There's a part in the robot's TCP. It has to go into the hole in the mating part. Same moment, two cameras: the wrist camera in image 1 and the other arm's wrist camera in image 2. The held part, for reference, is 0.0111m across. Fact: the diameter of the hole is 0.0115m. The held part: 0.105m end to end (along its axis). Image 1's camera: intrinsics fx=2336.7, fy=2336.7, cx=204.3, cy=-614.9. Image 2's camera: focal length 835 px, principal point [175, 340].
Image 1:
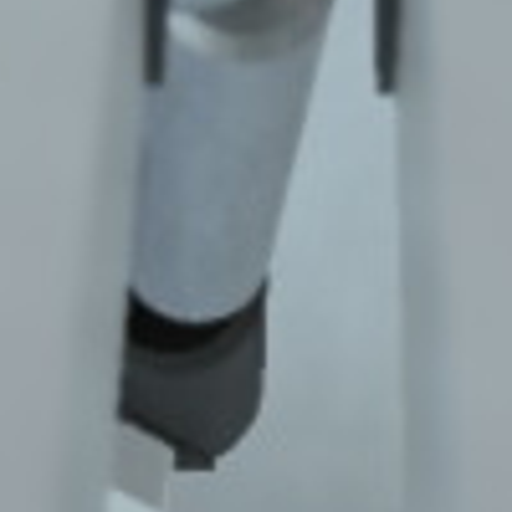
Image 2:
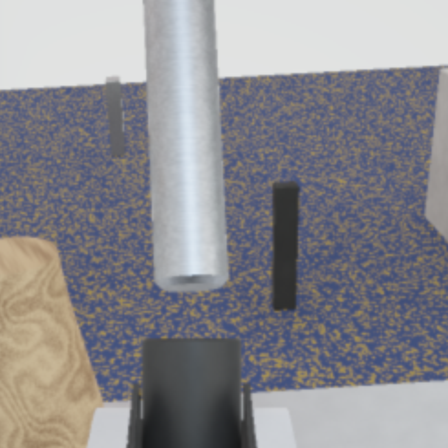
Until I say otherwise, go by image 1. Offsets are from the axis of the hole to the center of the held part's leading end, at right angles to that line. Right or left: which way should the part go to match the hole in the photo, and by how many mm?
Left, 2 mm
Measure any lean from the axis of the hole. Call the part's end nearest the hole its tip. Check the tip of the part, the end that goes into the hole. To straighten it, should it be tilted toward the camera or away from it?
Away from it
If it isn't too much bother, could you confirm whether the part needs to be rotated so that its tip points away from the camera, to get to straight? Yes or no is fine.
Yes
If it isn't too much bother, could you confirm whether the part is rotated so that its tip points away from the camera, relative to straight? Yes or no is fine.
No
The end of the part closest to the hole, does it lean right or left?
It leans left.
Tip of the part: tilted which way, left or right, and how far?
4.3° to the left
